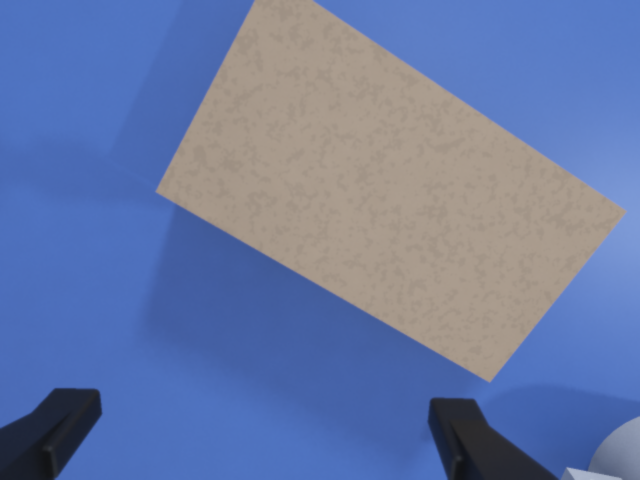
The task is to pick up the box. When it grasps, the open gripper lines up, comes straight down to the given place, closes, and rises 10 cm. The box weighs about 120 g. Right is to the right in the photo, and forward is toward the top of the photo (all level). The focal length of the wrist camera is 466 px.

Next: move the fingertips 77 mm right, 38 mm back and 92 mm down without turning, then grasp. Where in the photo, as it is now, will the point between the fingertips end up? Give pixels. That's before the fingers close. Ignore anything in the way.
(468, 352)

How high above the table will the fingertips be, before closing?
22 mm

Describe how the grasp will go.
It slips out as the fingers close.
